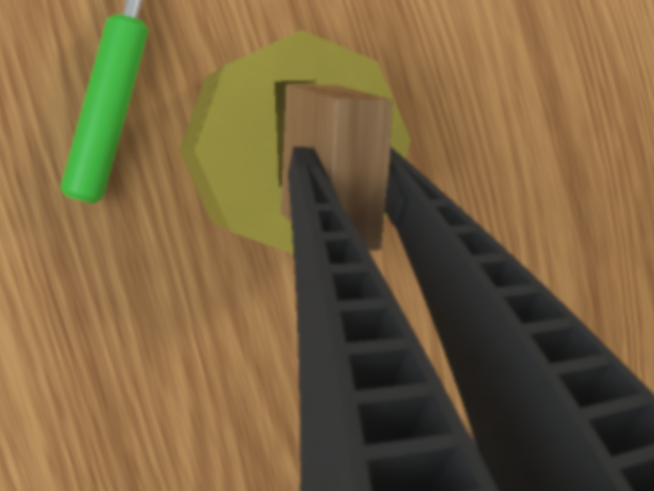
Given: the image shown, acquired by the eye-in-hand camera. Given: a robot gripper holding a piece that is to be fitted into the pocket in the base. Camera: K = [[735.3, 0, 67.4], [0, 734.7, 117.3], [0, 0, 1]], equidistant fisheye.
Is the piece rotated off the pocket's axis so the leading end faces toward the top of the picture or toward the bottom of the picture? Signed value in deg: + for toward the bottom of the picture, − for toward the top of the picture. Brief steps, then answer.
Leading end at (308, 149)
30 mm back along its center line: (360, 177)
If it were straight, that would be at (357, 148)
The difference has a component of 29.7 px toward the bottom of the picture
At about 5.32 px/mm, that's 29.7 / 5.32 = 5.6 mm
Its back end leans asin(5.6 / 30) = 11° that way, so its leading end points toward the top of the picture
Answer: -11
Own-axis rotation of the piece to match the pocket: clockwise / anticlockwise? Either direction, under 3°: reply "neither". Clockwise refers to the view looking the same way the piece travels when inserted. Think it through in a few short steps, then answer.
Across its leading end, its midline runs from (304, 212) to (311, 84)
Matched to the pocket, that would run from (306, 211) to (308, 84)
So it's rolled about 2° clockwise
Answer: neither
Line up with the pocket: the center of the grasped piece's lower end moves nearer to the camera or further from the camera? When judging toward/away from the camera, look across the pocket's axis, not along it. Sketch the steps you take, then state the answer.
Leading end at (308, 149), pocket at (297, 133)
Gap along the axis ≈ 44.6 mm
Pushed straight in, it lands at (259, 150)
Its miss has a component of 39.3 px nearer to the camera
Scale that way ≈ 3.31 px/mm
Offset = 39.3 / 3.31 = 11.9 mm
Answer: further
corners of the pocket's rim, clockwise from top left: (273, 81), (316, 79), (320, 184), (278, 187)
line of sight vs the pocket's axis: 18°
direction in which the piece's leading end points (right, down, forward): [-0.02, -0.14, 0.99]
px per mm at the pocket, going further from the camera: 3.3
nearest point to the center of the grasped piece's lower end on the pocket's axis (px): (354, 127)
